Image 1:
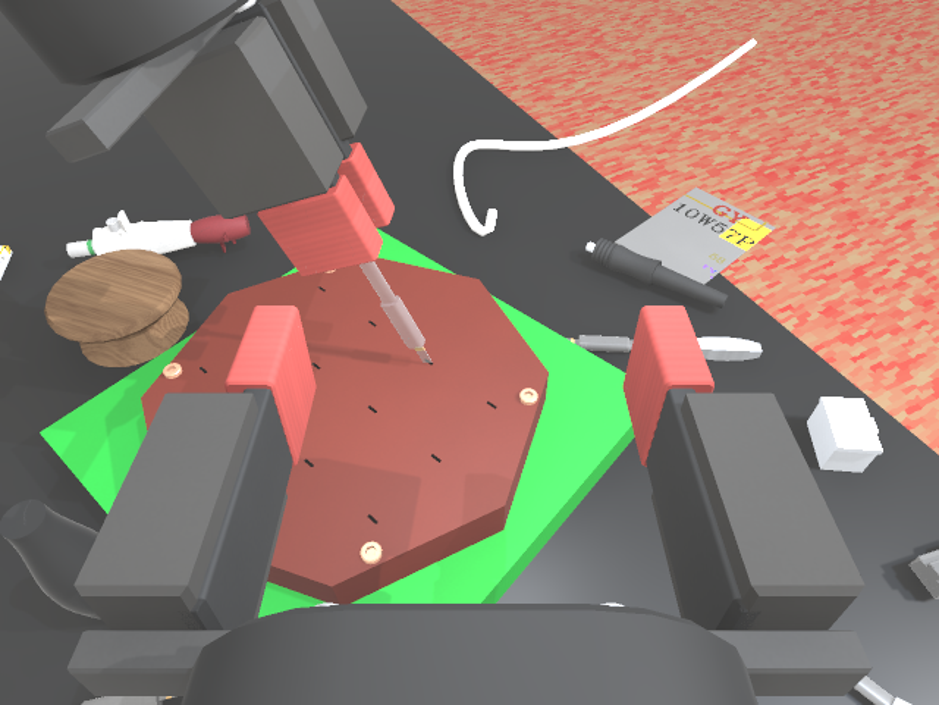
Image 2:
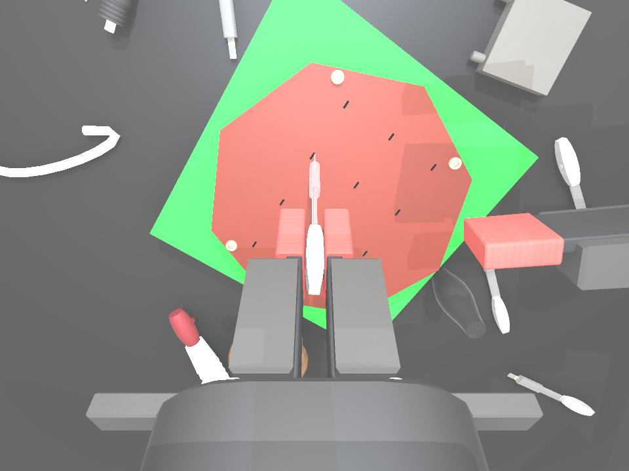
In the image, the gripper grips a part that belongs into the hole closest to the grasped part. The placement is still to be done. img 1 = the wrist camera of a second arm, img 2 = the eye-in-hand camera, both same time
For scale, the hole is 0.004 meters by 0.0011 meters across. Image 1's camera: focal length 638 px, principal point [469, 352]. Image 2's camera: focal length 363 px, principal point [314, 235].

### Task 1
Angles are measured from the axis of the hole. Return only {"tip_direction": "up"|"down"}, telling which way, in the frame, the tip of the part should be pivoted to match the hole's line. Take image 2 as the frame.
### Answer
{"tip_direction": "down"}
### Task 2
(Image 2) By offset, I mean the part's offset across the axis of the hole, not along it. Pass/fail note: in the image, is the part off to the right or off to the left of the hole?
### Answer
Off to the right
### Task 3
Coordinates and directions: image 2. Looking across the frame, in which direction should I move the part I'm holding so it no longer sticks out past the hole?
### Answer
To the left.
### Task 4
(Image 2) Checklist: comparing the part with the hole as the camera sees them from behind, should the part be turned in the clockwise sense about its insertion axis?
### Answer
Yes
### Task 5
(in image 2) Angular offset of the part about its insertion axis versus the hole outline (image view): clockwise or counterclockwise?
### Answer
counterclockwise
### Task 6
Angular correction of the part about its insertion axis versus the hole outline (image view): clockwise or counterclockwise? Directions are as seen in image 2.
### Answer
clockwise
